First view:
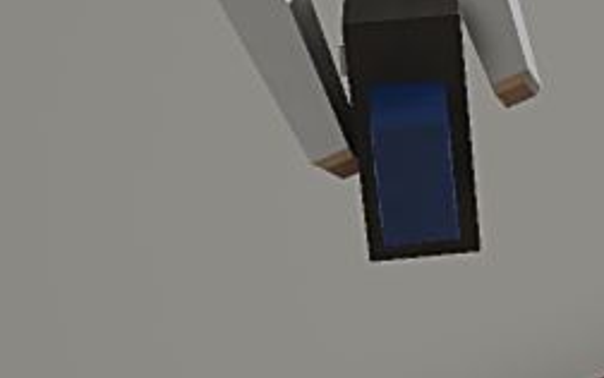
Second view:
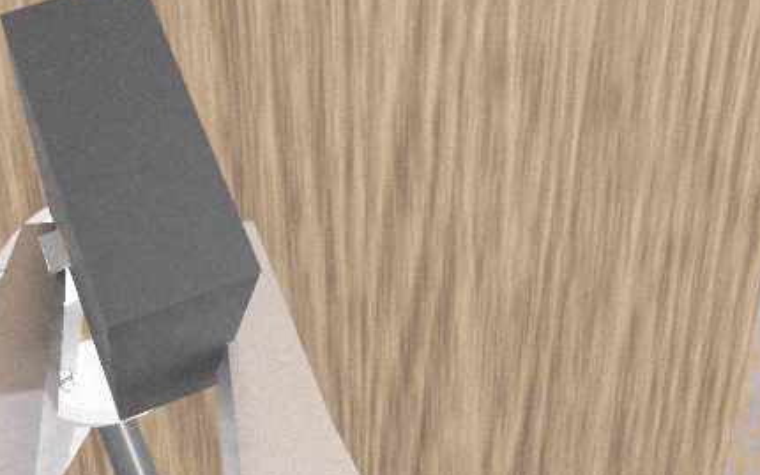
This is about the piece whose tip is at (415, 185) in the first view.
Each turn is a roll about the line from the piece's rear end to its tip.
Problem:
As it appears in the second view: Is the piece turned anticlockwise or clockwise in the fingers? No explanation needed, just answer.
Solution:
Anticlockwise

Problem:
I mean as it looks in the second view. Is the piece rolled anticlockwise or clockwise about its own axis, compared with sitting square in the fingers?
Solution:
Anticlockwise
